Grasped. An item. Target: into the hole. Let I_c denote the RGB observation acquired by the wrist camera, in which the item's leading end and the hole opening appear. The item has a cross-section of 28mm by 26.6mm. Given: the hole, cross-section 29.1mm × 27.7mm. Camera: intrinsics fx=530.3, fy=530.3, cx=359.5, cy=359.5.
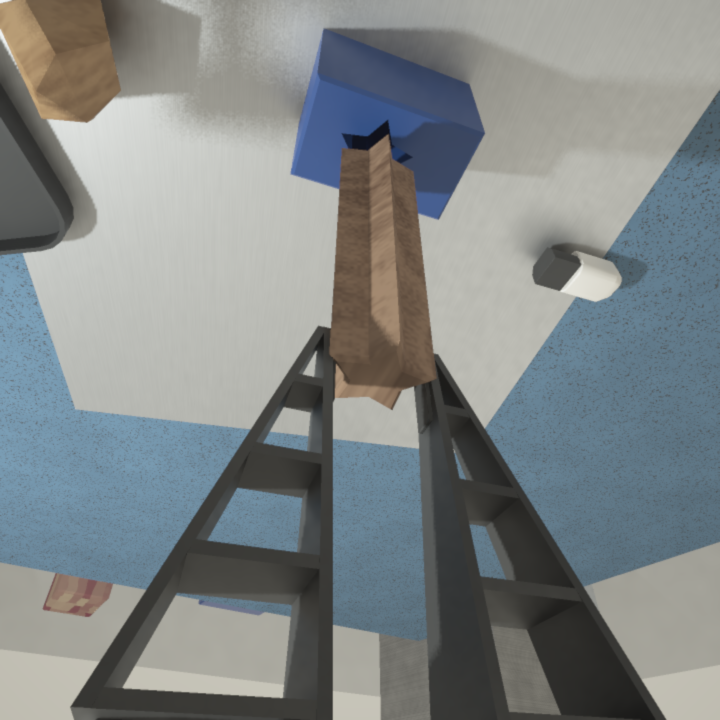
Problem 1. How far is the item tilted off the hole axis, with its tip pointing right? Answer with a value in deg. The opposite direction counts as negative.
0
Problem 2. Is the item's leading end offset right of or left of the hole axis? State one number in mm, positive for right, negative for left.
0.0
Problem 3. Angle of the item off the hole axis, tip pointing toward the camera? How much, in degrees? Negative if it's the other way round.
0
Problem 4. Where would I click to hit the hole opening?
(373, 156)
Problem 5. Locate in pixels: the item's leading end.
(373, 169)
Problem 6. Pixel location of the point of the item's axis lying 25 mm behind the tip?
(374, 207)
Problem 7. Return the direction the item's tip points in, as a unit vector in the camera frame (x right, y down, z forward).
[0.01, -0.76, 0.65]
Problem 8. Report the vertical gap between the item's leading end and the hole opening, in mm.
9.2
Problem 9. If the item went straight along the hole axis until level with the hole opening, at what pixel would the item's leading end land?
(373, 156)
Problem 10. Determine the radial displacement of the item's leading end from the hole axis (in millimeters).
0.0
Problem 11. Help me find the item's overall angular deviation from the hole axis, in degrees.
0
